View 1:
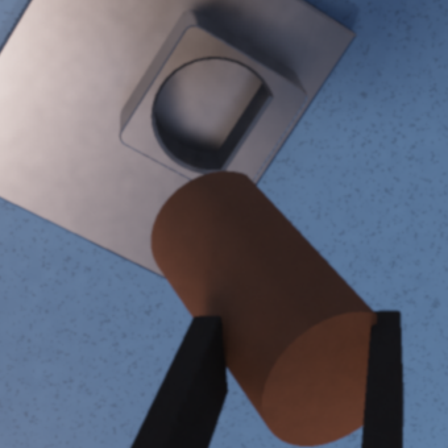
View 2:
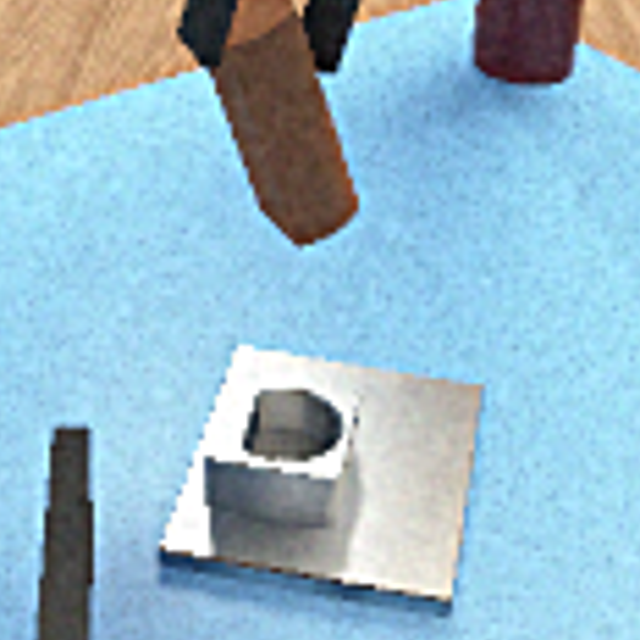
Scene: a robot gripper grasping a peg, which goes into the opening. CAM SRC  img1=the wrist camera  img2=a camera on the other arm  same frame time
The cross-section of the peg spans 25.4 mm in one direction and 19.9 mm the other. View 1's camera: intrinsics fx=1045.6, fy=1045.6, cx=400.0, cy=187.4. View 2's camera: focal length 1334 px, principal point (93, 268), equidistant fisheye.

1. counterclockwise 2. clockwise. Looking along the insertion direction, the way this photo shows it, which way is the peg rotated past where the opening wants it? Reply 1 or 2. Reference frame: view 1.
1
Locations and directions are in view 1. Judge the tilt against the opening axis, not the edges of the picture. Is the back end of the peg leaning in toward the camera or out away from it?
away
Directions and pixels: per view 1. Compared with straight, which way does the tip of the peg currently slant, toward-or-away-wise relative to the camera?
Toward the camera
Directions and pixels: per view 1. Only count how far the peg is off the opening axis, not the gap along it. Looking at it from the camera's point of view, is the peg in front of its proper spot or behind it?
behind
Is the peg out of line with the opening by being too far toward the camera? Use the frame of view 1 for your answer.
No
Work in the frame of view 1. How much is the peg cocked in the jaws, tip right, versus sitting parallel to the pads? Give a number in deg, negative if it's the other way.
-30
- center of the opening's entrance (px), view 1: (214, 117)
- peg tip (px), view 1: (214, 230)
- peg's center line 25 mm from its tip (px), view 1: (268, 296)
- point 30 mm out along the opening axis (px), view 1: (224, 159)
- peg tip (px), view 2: (305, 215)
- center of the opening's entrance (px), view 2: (284, 423)
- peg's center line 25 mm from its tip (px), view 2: (273, 122)
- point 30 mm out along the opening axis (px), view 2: (290, 326)
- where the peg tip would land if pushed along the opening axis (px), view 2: (293, 409)
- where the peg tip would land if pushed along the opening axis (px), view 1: (197, 134)
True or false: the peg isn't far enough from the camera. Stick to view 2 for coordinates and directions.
False
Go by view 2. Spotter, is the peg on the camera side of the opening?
No
